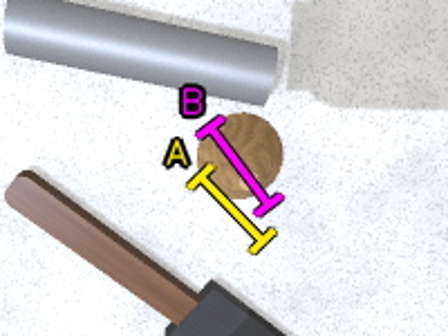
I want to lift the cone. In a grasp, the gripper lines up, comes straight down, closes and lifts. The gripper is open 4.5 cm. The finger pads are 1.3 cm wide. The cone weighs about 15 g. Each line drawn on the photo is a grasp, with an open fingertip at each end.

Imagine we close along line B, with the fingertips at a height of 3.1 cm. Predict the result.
It's held firmly, and lifts cleanly.
